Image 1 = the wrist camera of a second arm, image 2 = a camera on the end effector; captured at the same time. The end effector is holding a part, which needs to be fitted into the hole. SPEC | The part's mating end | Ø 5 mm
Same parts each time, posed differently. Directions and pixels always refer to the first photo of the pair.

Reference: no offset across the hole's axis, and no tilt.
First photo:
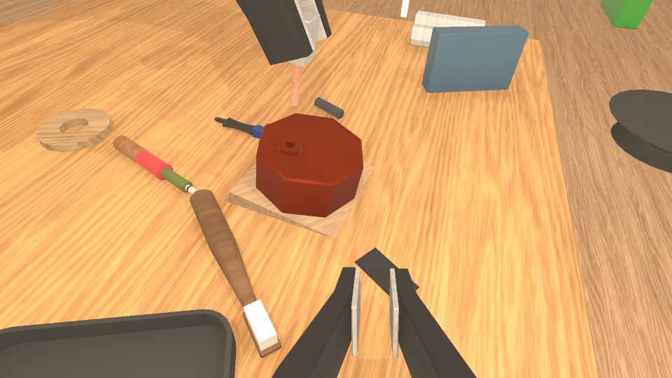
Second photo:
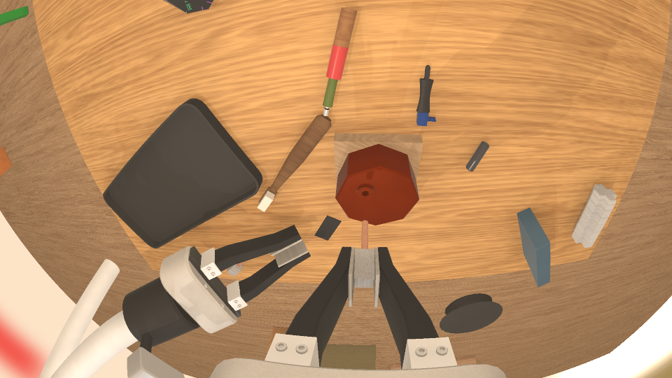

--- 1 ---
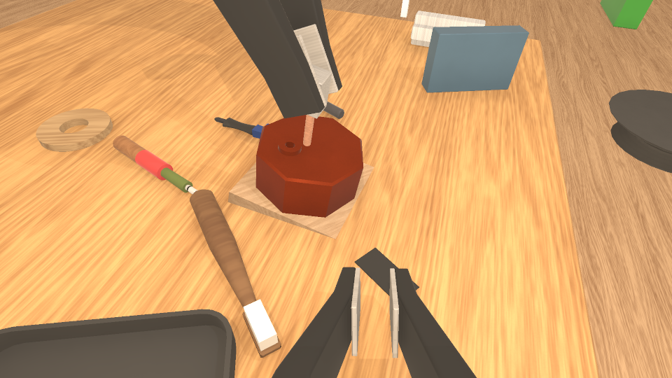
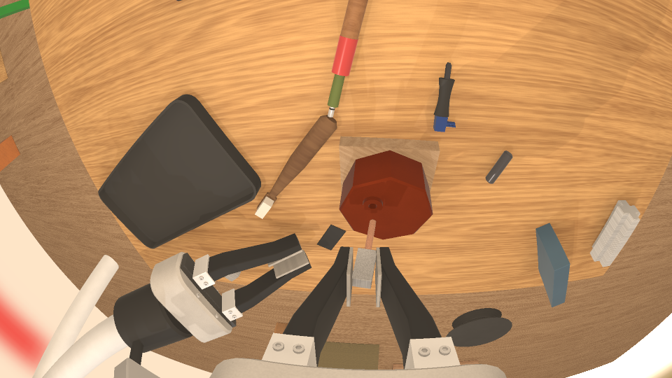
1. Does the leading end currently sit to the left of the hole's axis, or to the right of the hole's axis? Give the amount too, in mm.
Right, 10.6 mm

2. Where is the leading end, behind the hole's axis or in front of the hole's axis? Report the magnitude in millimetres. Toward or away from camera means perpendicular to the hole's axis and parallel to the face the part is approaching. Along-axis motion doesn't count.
In front, 3.3 mm
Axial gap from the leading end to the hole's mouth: 4.9 mm

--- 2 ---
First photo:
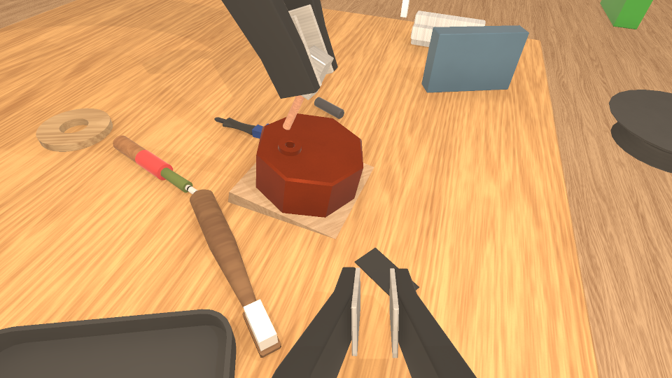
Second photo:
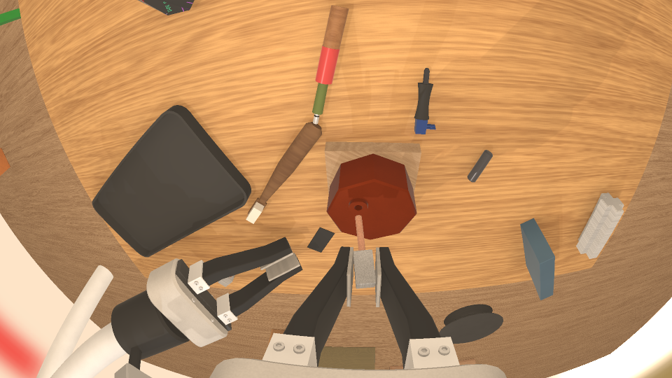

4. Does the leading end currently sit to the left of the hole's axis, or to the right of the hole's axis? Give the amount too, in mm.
Left, 3.4 mm

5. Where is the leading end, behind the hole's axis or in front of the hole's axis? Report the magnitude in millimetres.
Behind, 1.8 mm
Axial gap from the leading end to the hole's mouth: 11.7 mm

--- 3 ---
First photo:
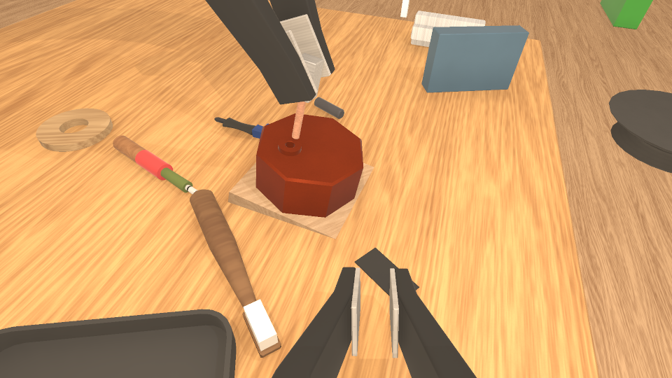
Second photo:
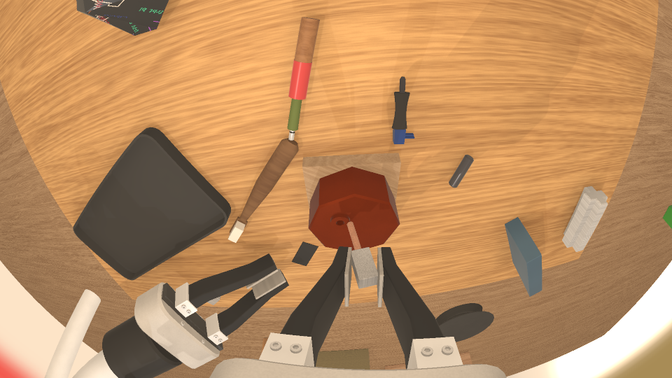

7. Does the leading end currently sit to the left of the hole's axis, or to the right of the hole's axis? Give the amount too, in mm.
Right, 3.0 mm

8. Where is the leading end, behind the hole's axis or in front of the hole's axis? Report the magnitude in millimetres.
Behind, 6.8 mm
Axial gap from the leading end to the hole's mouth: 0.5 mm

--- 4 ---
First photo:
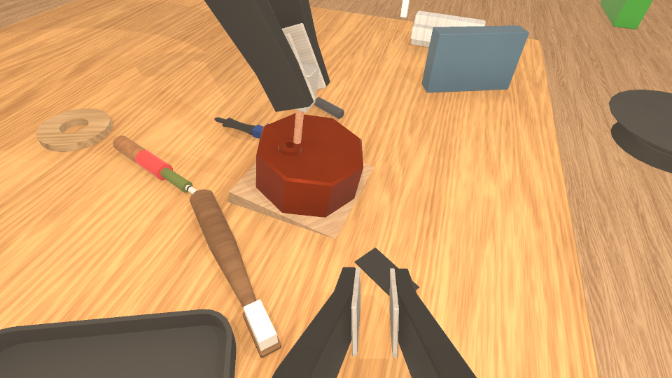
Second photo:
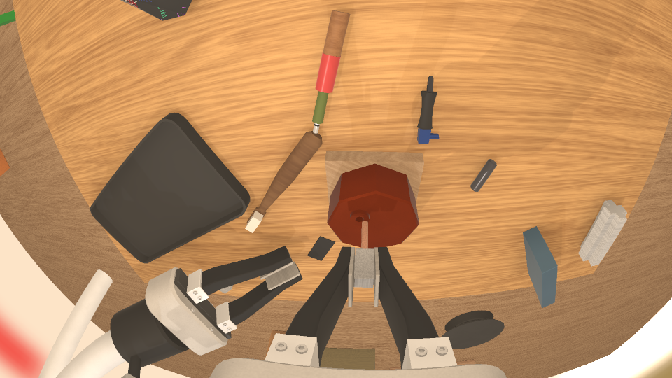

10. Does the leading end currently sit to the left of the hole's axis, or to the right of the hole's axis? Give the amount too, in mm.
Right, 4.4 mm

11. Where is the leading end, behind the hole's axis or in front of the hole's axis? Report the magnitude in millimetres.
Behind, 2.8 mm
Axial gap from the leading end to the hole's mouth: 0.2 mm
